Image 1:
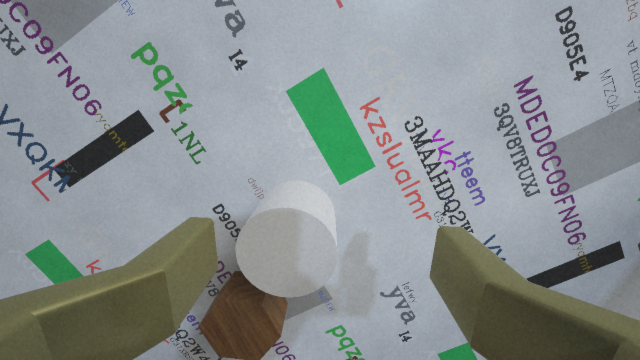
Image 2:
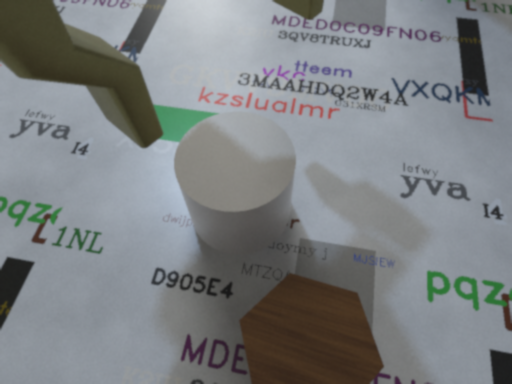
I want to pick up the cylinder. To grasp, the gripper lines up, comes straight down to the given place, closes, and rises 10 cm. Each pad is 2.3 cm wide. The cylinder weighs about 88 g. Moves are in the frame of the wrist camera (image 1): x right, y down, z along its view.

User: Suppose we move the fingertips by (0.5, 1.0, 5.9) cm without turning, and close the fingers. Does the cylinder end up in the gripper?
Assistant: No
